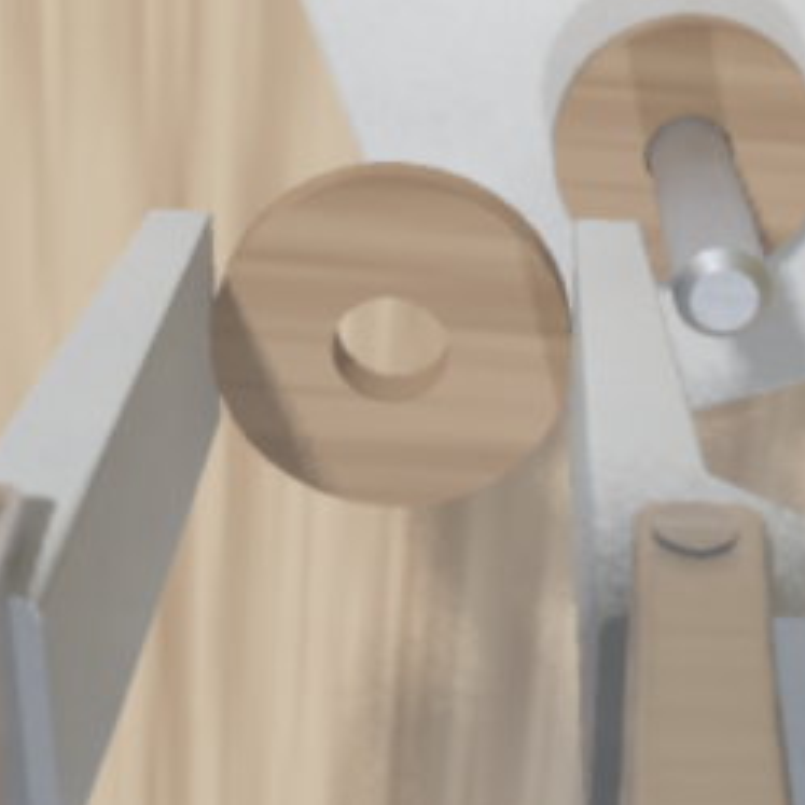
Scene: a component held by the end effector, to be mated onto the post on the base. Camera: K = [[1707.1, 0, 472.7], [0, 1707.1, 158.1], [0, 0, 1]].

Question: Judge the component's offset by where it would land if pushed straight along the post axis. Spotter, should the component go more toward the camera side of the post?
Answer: No
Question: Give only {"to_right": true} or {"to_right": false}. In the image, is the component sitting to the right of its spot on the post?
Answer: {"to_right": false}
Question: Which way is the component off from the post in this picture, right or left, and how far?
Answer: Left, 28 mm
